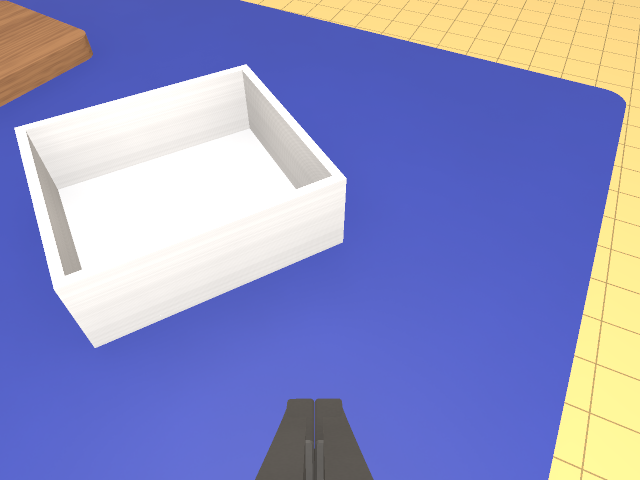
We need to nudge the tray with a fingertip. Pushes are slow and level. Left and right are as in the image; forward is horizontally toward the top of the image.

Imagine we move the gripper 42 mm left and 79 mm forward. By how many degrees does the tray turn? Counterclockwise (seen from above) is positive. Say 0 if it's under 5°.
0

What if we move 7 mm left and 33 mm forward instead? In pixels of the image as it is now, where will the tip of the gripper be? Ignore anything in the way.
(294, 332)

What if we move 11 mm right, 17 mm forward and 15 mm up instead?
(352, 355)
